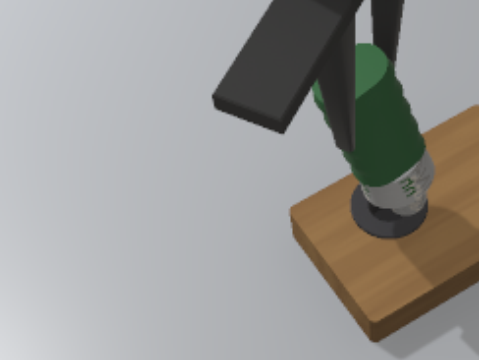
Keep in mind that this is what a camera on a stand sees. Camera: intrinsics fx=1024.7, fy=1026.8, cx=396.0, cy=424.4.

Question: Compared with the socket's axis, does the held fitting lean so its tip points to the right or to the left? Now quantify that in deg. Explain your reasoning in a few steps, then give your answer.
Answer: Tip at [409, 200]
50 mm back along its center line: [367, 112]
If it were straight, that would be at [411, 113]
The difference has a component of 44.4 px to the left
At about 2.98 px/mm, that's 44.4 / 2.98 = 14.9 mm
Its top leans asin(14.9 / 50) = 17° that way, so its tip points to the right
Answer: right, 17°
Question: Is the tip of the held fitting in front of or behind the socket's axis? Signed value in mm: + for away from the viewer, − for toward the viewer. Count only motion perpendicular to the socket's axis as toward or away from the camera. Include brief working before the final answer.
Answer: Tip at [409, 200], socket at [389, 203]
Gap along the axis ≈ 10.4 mm
Pushed straight in, it lands at [408, 215]
Its miss has a component of 11.5 px toward the viewer
Scale that way ≈ 2.18 px/mm
Offset = 11.5 / 2.18 = 5.3 mm
Answer: -5.3
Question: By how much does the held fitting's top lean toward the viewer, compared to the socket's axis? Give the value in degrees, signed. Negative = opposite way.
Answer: -2
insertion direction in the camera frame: [-0.01, 0.38, 0.93]
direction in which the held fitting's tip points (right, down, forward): [0.29, 0.40, 0.87]
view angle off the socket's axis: 34°
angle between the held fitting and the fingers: 17°
